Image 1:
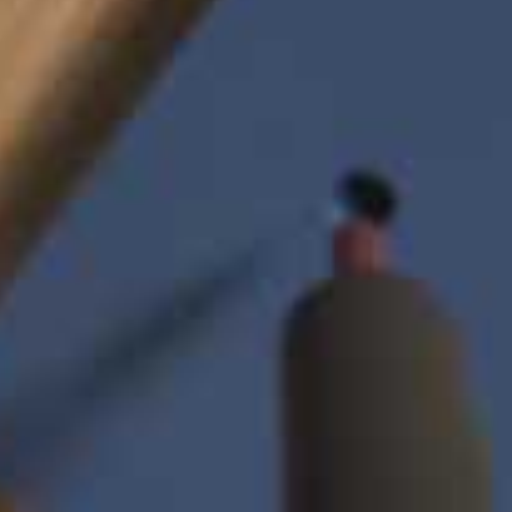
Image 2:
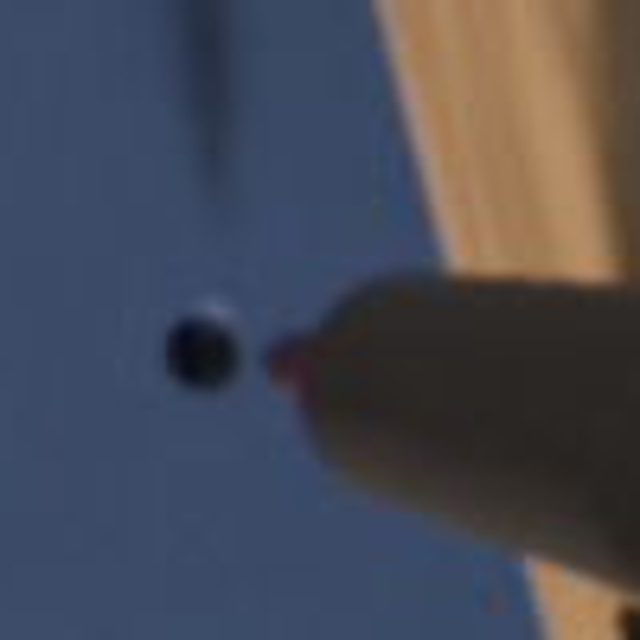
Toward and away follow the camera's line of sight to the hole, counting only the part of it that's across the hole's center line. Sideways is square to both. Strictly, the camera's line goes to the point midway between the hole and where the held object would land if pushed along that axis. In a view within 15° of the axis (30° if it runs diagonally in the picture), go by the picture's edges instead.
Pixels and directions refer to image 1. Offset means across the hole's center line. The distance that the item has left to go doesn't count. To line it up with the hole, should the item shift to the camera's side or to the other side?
the other side

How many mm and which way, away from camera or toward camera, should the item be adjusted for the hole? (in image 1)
1.3 mm away from the camera.

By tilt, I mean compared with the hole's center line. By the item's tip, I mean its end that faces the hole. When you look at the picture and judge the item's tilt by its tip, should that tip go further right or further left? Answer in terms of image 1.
The tip should go further right.

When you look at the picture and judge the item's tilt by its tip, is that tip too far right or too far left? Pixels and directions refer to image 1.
The tip is too far left.
